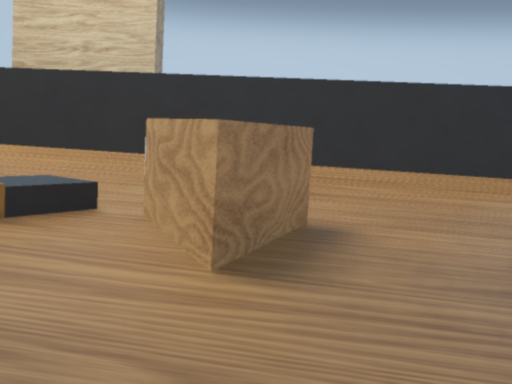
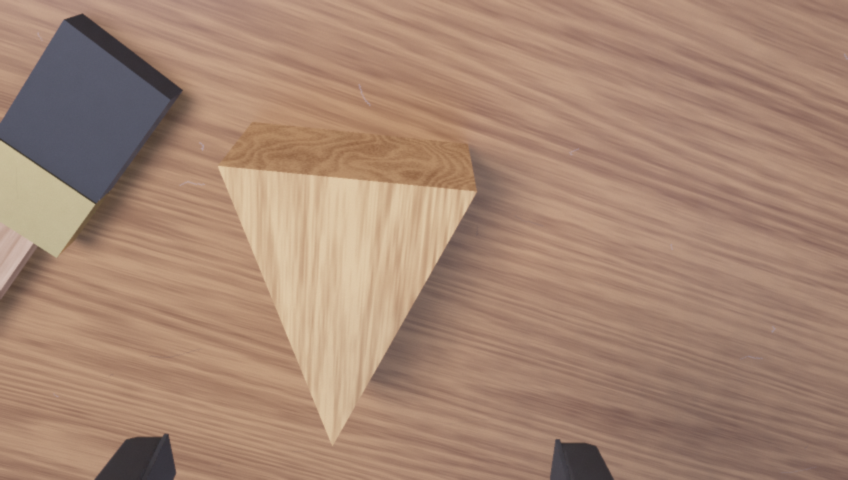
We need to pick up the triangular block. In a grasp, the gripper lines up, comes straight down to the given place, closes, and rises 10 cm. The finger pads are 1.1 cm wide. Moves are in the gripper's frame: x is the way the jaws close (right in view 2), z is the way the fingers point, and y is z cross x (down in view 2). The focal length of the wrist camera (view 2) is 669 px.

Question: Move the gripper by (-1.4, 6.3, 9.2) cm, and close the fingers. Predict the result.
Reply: It's held firmly, and lifts cleanly.
